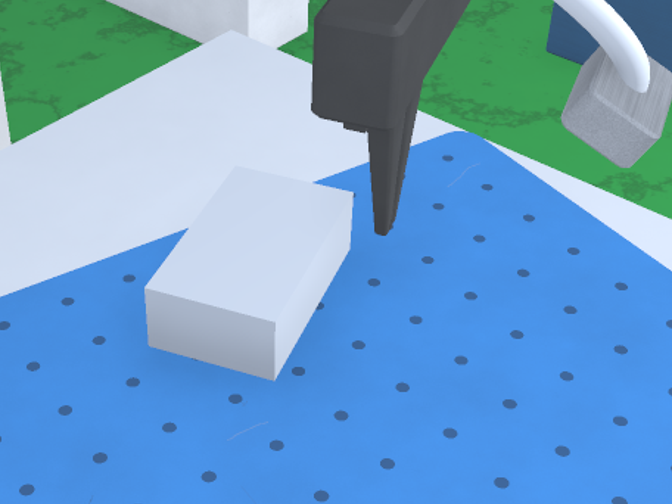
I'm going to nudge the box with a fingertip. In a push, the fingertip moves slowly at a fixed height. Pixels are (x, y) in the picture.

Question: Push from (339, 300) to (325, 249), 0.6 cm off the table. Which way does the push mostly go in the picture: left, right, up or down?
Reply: up

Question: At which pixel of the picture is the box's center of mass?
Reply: (253, 267)

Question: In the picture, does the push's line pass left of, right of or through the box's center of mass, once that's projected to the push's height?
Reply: Right of it

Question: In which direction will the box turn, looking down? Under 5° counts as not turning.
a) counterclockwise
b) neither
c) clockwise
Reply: a
